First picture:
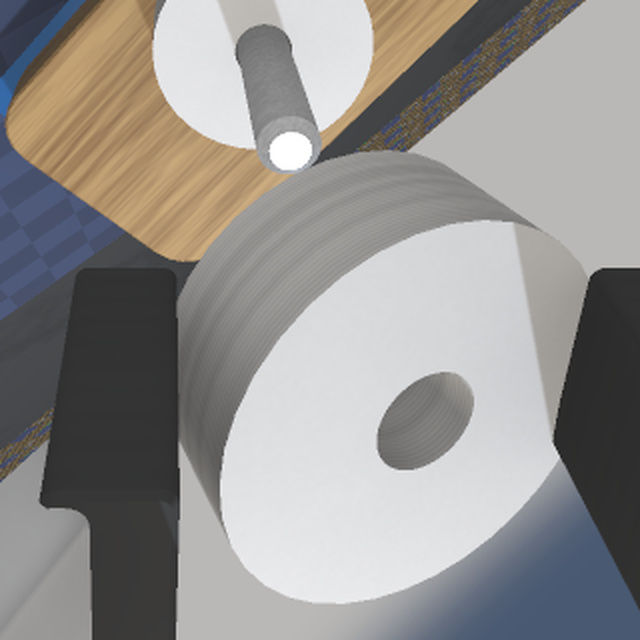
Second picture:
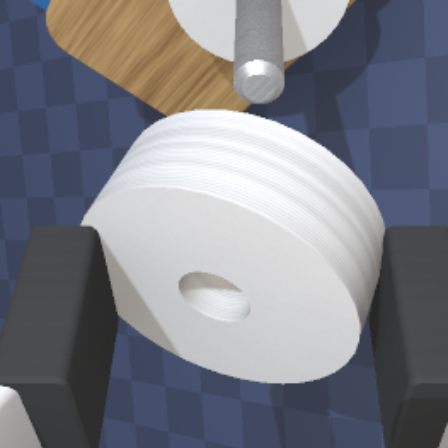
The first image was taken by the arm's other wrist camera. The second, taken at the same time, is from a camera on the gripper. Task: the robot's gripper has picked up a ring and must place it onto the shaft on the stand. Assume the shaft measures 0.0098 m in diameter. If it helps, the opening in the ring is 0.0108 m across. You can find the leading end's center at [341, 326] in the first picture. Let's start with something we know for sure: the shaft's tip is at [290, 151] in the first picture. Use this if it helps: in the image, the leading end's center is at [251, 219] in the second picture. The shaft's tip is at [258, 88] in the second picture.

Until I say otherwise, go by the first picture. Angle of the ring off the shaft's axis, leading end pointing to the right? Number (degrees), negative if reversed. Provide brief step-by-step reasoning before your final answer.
Leading end at [341, 326]
10 mm back along its center line: [393, 384]
If it were straight, that would be at [360, 393]
The difference has a component of 34.0 px to the right
At about 10.16 px/mm, that's 34.0 / 10.16 = 3.3 mm
Its back end leans asin(3.3 / 10) = 19° that way, so its leading end points to the left
Answer: -19

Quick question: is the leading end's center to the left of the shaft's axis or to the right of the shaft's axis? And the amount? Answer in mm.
Right, 0.5 mm

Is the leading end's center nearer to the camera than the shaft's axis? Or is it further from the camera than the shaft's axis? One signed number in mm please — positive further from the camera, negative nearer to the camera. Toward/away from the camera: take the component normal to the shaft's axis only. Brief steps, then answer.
The first picture: leading end at [341, 326], shaft at [290, 151]
The second picture: leading end at [251, 219], shaft at [258, 88]
Let g be the gap along the axis, d the offset away from the first picture's camera, and s the offset to the right in the first picture
s ≈ 0.5 mm
In the first picture it looks 19.7 mm out along the axis: 0.49 g + 0.87 d = 19.7
In the second picture it looks 19.5 mm out along the axis: 0.57 g - 0.78 d + 0.25 s = 19.5
Solving: g = 36.7 mm, d = 2.0 mm
Answer: 2.0
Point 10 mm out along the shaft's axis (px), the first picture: [300, 186]
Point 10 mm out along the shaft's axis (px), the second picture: [258, 121]
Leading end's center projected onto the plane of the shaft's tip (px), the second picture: [253, 80]
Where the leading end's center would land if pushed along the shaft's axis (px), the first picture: [296, 162]
